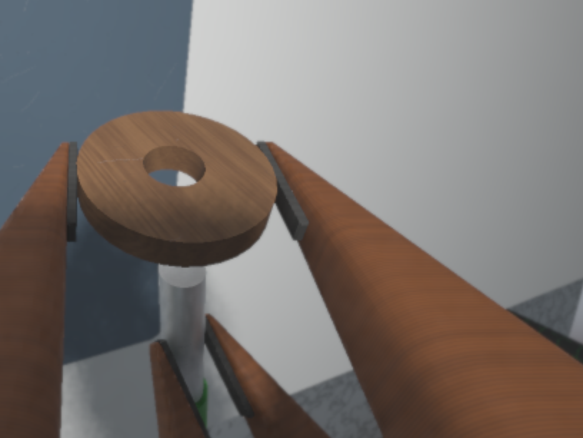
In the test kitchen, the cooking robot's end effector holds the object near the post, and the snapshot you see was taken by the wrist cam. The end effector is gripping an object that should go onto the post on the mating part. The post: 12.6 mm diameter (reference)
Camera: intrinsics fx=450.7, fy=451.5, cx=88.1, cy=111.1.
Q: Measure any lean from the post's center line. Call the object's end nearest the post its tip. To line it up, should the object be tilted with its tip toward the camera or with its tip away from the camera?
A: Tilt it 7° with its tip toward the camera.

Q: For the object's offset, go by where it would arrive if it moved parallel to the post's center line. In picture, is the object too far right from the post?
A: No

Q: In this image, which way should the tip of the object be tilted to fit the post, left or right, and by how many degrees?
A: Right, 7 degrees
